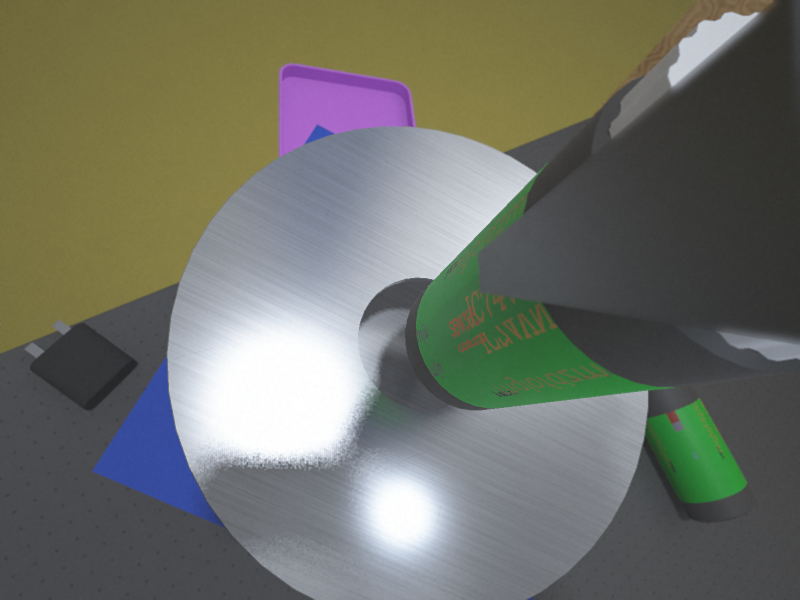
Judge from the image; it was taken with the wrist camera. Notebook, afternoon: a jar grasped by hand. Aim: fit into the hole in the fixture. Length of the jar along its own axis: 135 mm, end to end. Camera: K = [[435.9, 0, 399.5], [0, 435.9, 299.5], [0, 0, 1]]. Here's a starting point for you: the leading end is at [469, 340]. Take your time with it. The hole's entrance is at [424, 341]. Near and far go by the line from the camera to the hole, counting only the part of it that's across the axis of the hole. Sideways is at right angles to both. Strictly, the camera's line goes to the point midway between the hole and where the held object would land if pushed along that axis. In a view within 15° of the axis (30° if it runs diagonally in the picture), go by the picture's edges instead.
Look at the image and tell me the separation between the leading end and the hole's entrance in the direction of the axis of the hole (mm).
24 mm

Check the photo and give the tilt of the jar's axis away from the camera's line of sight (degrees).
26 degrees

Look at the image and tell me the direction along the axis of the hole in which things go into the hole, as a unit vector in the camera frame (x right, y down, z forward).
[-0.24, 0.29, 0.93]

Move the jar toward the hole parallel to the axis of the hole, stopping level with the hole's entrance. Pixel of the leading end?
[450, 350]

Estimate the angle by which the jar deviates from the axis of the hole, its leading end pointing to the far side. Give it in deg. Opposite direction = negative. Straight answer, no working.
0

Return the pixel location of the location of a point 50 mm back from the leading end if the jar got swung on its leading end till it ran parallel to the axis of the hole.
[528, 310]

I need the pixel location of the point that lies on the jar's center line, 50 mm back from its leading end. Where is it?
[529, 310]

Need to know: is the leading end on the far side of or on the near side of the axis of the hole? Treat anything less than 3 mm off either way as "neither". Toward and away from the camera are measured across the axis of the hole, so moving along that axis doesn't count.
Far side

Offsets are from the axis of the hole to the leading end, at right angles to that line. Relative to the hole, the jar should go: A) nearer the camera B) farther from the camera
A

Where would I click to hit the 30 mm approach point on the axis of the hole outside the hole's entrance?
[445, 326]

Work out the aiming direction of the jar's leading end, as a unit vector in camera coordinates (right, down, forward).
[-0.25, 0.28, 0.93]

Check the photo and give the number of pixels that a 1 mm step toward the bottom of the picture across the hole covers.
2.1
